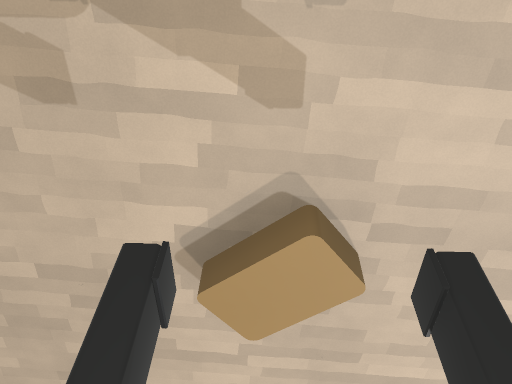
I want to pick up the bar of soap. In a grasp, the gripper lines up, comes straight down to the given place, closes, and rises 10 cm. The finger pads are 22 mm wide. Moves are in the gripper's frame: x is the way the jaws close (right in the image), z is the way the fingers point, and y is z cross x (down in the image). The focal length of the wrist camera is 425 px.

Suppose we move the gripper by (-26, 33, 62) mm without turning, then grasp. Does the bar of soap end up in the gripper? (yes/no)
no
